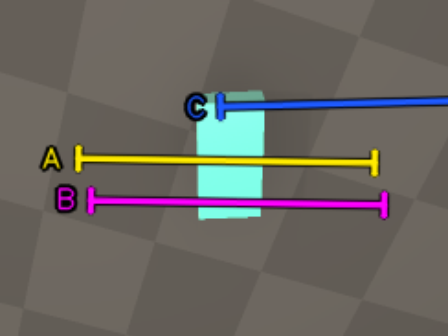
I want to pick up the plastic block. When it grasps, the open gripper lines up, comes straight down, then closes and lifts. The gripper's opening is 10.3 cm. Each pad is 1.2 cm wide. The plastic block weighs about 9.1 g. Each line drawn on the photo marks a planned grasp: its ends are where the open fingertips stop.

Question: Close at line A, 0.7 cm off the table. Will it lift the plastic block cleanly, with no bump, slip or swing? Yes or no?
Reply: Yes
